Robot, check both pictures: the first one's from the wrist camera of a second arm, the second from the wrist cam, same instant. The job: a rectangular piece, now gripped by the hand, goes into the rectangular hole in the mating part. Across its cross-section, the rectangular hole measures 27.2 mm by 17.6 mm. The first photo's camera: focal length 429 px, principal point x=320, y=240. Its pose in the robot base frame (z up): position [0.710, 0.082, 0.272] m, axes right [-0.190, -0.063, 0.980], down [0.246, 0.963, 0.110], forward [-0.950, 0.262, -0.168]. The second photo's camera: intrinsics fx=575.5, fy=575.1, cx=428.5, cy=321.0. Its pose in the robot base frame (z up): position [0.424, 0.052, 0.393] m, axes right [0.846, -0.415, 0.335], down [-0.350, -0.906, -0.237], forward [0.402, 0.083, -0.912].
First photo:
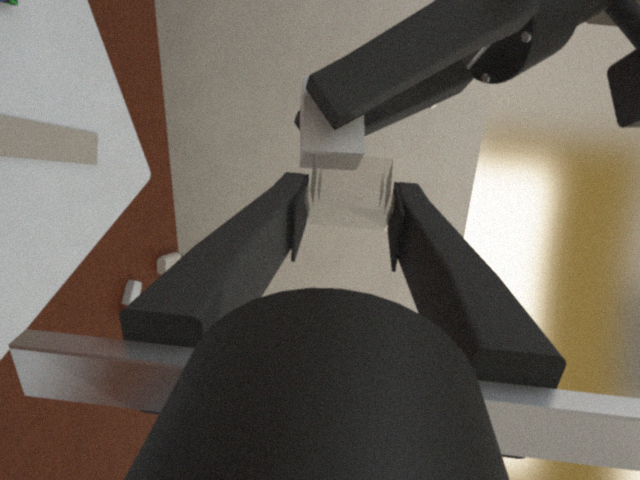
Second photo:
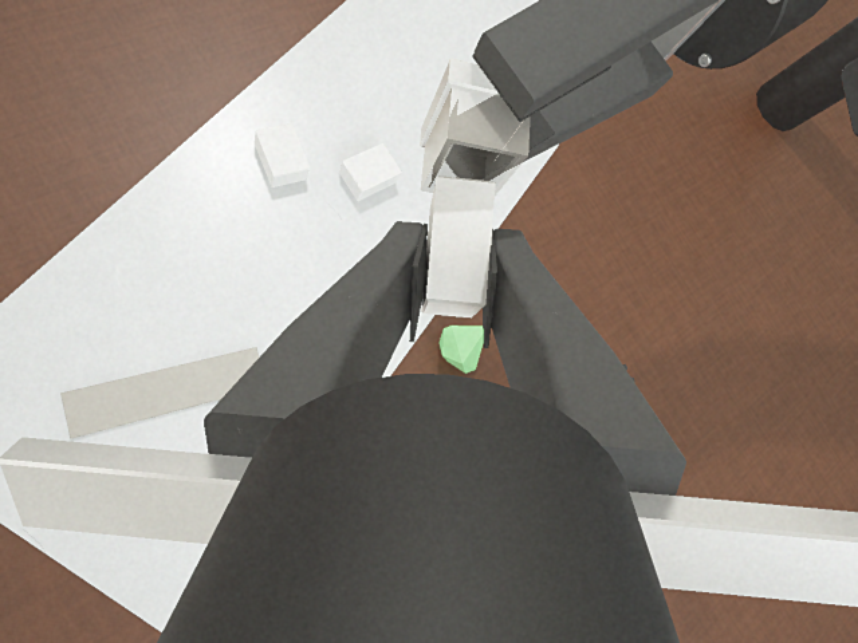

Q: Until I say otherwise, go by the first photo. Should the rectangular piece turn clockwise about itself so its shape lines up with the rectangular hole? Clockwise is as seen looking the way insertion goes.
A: yes
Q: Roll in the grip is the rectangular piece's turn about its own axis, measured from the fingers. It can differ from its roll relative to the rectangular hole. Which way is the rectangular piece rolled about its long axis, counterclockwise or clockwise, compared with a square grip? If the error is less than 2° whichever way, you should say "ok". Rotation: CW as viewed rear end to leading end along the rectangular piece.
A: clockwise
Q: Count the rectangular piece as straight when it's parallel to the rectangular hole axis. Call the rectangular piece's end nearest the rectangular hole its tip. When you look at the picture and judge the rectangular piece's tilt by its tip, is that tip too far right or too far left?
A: The tip is too far right.
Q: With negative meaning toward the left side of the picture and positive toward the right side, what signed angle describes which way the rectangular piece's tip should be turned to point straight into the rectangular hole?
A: -6.4°
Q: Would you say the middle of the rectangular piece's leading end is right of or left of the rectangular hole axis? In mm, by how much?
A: left, 10 mm
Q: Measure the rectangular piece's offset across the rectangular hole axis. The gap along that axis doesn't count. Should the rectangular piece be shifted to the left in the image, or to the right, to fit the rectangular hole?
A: It should be shifted to the right.
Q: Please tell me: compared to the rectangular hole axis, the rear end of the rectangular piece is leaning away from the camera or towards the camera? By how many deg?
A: towards, 1.6°
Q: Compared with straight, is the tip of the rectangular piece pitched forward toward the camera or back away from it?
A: The tip is pitched back away from the camera.
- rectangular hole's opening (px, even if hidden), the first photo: x=352, y=167
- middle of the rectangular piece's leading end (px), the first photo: x=331, y=162
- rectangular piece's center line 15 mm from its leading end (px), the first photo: x=330, y=131
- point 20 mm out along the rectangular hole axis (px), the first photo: x=356, y=127
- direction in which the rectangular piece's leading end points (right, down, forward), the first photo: [0.00, 0.97, -0.24]
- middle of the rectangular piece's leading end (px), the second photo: x=460, y=193
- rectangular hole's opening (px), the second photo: x=470, y=174
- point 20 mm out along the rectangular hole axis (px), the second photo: x=465, y=237
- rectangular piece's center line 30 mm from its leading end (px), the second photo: x=453, y=287
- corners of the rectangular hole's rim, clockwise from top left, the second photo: x=454, y=145, x=515, y=158, x=483, y=198, x=430, y=188
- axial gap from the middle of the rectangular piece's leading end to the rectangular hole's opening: 2 mm
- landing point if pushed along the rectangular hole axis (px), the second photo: x=461, y=188
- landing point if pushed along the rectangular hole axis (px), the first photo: x=330, y=165
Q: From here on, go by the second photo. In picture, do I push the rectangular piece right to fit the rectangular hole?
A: Yes
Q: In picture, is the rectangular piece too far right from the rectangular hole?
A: No
